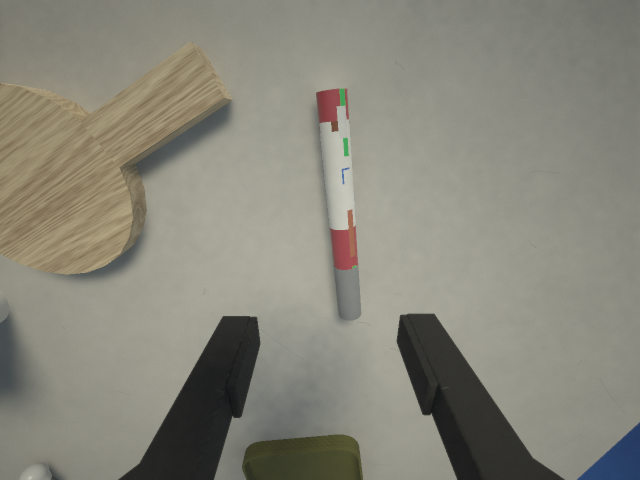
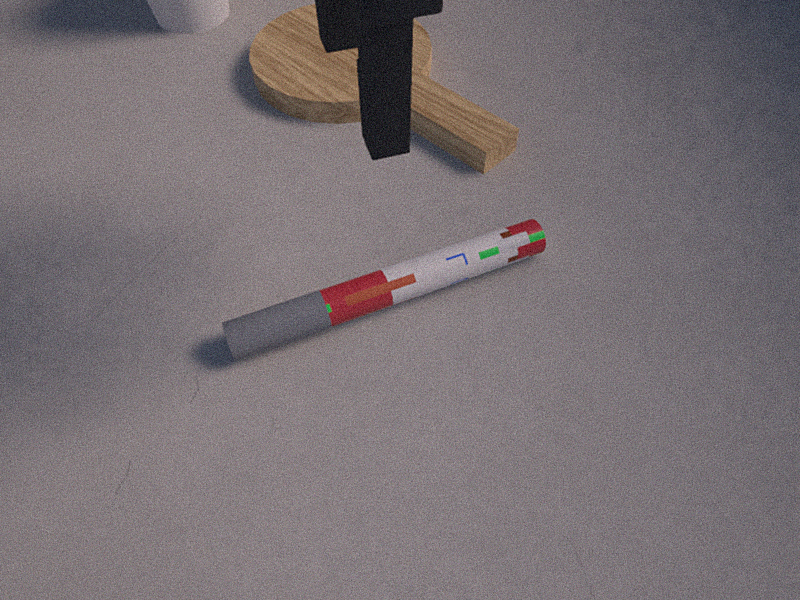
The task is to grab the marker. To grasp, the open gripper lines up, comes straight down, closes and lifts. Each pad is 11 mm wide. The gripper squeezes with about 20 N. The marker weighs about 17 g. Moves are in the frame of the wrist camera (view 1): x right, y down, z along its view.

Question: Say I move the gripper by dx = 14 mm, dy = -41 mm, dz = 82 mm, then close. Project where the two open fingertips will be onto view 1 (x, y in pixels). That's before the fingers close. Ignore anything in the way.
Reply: [311, 219] and [382, 218]

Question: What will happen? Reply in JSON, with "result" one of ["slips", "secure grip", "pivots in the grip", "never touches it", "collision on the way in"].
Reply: {"result": "secure grip"}
